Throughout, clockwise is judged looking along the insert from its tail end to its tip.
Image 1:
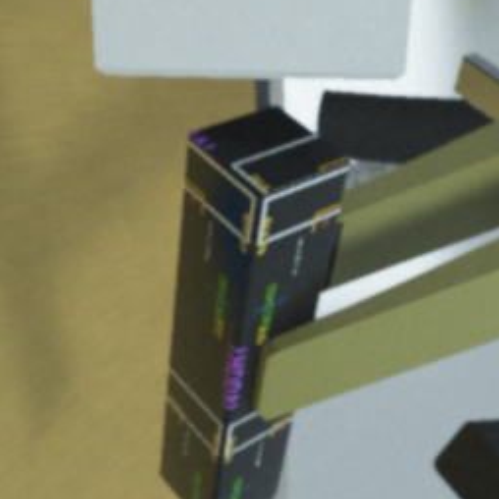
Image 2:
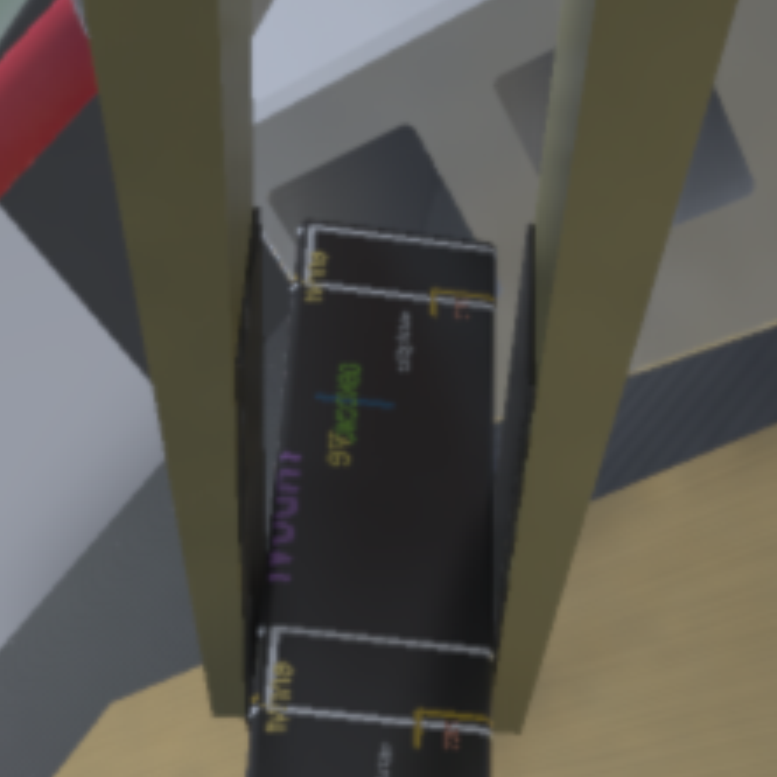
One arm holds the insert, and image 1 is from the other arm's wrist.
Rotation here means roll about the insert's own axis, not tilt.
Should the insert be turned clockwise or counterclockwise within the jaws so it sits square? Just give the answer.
Counterclockwise
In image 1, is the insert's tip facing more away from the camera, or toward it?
Toward
